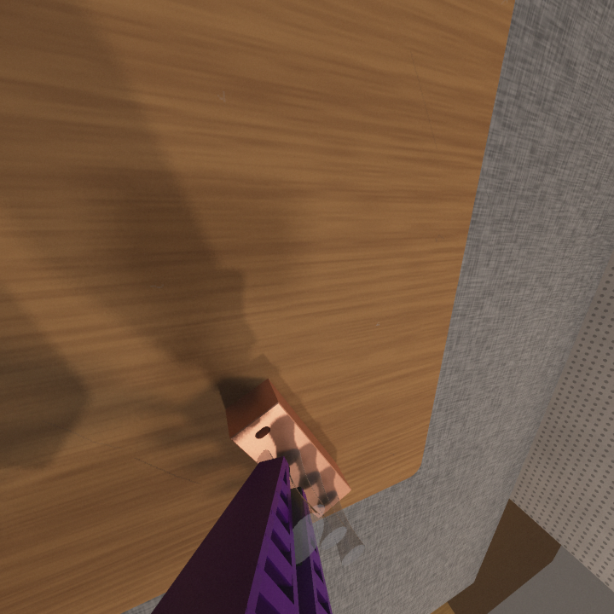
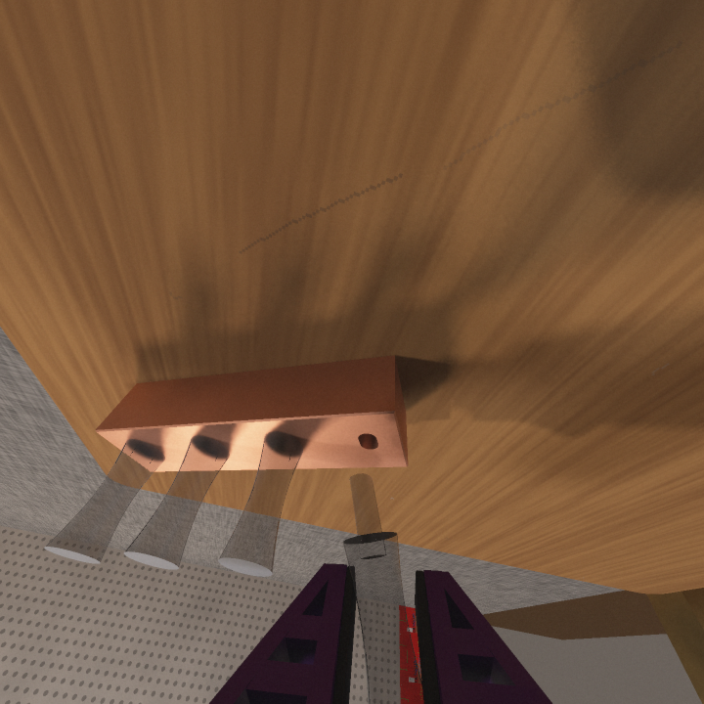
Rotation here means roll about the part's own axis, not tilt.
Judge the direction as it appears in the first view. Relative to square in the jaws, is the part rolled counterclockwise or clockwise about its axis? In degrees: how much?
22° counterclockwise
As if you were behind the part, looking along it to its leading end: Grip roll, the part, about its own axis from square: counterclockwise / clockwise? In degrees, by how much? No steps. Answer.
22° counterclockwise
